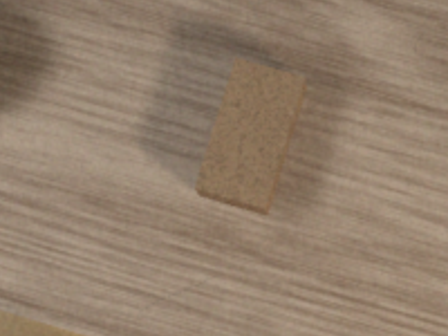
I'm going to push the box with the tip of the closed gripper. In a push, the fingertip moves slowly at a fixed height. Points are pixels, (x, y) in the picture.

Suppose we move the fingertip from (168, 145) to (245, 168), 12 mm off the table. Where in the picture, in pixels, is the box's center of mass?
(251, 137)

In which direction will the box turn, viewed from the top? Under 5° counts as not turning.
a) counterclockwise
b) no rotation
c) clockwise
a
